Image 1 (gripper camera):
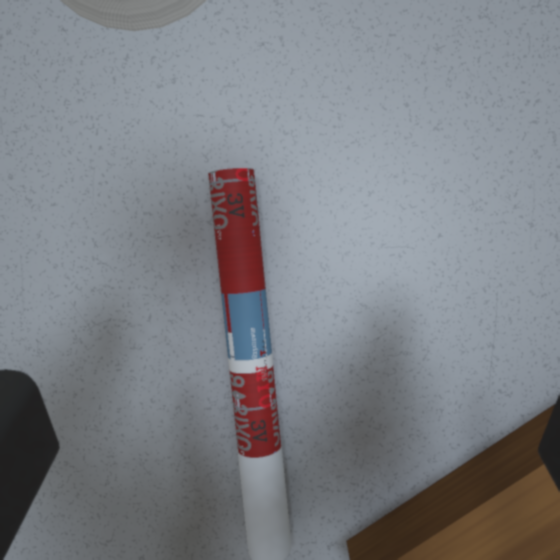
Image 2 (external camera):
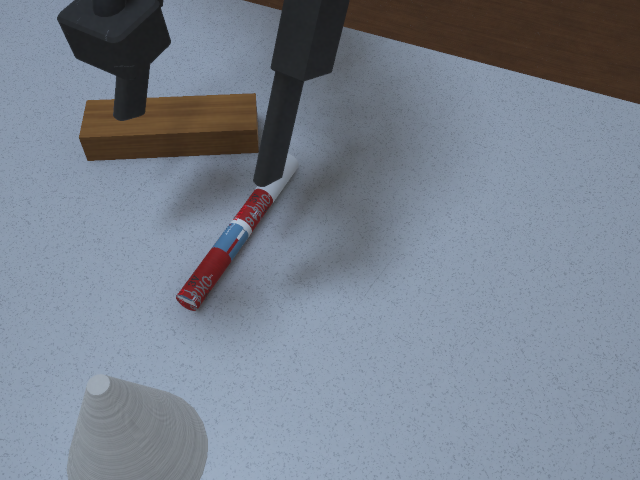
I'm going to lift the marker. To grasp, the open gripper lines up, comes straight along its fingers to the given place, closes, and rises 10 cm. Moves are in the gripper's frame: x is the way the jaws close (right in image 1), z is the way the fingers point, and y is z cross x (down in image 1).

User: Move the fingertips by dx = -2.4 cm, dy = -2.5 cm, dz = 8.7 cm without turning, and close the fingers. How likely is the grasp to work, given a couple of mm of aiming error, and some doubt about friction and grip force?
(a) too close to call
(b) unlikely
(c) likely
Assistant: b
